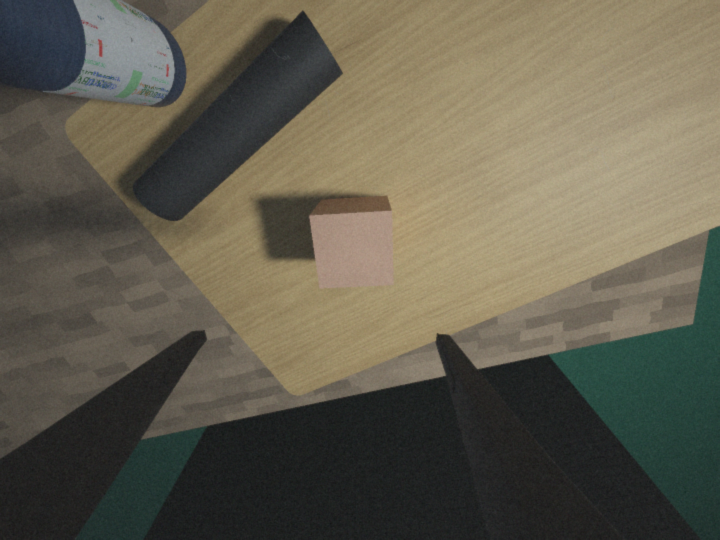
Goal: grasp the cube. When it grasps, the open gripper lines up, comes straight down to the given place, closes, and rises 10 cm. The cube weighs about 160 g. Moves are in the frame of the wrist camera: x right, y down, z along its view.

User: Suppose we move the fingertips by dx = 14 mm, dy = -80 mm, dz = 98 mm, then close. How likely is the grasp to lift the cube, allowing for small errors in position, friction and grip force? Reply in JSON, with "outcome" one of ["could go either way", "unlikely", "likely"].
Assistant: {"outcome": "unlikely"}

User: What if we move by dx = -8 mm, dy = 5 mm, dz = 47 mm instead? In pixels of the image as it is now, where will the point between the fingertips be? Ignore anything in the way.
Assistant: (317, 326)

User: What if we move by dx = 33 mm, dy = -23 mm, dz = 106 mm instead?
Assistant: (382, 274)
